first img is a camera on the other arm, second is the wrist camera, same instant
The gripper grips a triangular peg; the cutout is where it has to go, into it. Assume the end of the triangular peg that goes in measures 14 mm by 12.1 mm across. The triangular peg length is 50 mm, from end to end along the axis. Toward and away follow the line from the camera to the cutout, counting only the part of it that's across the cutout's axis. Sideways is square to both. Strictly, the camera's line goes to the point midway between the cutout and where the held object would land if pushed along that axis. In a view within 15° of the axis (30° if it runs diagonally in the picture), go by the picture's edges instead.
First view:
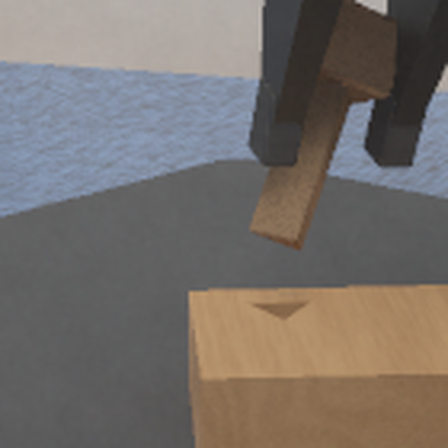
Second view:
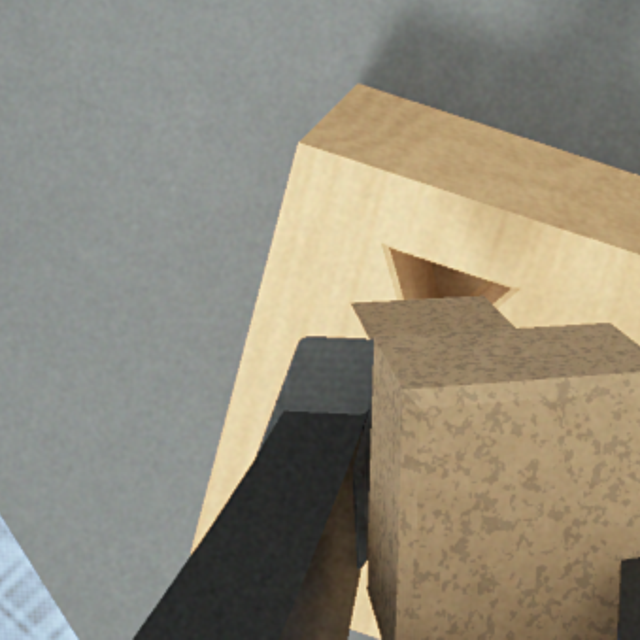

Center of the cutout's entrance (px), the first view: [280, 306]
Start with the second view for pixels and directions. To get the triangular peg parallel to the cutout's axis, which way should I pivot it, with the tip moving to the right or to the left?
Right
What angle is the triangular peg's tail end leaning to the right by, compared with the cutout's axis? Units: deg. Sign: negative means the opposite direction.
15
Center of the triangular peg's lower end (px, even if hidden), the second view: [416, 336]
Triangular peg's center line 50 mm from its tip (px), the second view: [540, 523]
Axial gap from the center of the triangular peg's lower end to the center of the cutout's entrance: 13.9 mm
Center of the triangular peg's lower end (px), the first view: [281, 242]
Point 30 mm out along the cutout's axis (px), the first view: [286, 172]
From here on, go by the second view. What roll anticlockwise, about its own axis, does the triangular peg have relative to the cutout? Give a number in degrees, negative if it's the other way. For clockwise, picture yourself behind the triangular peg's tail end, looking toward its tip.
14
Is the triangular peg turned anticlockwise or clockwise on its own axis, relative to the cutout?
Anticlockwise
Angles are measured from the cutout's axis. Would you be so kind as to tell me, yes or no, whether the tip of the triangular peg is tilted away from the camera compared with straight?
Yes
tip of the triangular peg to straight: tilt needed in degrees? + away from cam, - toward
-23°
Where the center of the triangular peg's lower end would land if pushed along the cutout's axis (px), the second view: [446, 277]
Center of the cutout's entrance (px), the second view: [439, 302]
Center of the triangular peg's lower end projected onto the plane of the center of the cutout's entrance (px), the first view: [278, 302]
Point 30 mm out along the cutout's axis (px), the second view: [363, 452]
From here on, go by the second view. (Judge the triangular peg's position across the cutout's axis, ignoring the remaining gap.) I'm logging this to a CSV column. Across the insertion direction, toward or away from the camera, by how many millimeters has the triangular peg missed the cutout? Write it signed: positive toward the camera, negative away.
3.3
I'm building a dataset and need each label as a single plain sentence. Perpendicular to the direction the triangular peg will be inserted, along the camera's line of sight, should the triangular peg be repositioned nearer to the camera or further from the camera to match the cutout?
It should be repositioned further from the camera.
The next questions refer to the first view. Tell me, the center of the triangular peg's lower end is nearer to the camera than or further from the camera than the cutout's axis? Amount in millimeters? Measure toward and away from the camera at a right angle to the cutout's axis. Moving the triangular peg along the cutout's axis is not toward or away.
Further, 3.3 mm
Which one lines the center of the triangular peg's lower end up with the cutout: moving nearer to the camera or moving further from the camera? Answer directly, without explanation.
Nearer
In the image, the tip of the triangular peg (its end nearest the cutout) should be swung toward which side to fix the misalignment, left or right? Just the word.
right
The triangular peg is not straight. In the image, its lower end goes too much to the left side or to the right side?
left
